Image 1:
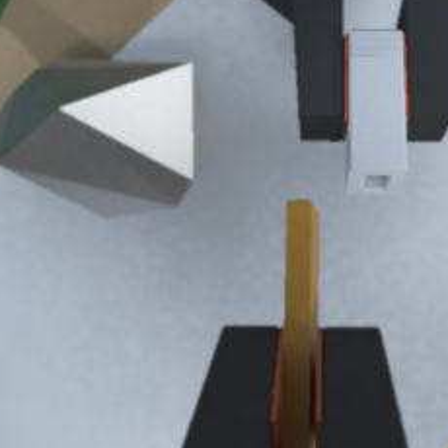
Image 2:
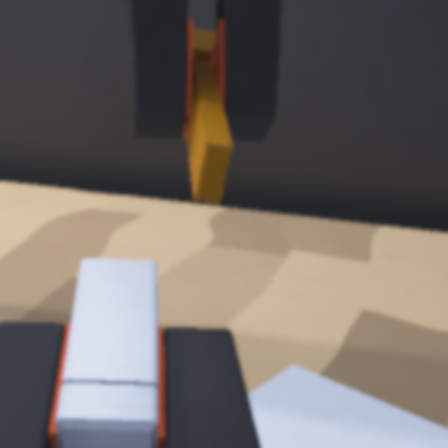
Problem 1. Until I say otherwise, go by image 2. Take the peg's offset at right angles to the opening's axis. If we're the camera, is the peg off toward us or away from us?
toward us

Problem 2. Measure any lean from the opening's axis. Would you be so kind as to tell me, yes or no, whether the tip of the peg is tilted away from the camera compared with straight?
No

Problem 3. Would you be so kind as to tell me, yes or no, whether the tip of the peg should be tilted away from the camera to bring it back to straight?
Yes

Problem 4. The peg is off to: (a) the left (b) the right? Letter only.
b

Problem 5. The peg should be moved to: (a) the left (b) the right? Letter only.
a
